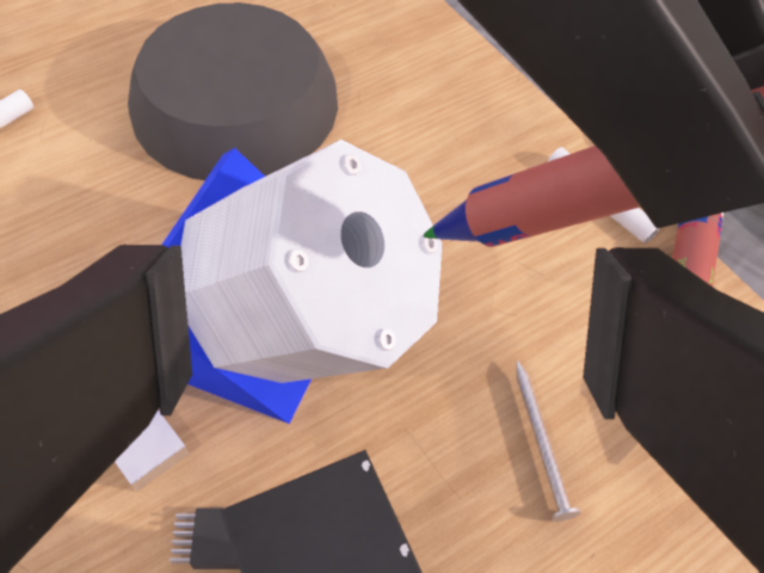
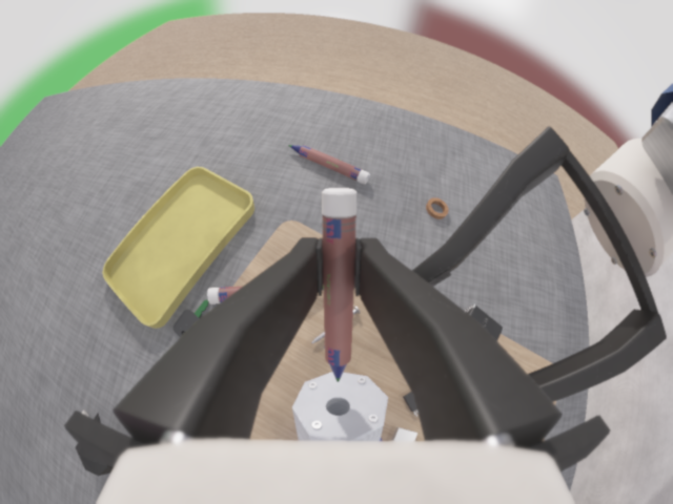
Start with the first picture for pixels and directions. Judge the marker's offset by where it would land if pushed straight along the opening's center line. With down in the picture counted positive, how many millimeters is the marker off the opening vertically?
4.0 mm

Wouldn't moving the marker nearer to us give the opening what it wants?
Yes

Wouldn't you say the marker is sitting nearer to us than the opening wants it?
No

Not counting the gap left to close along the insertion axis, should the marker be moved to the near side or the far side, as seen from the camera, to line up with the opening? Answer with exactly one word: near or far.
near
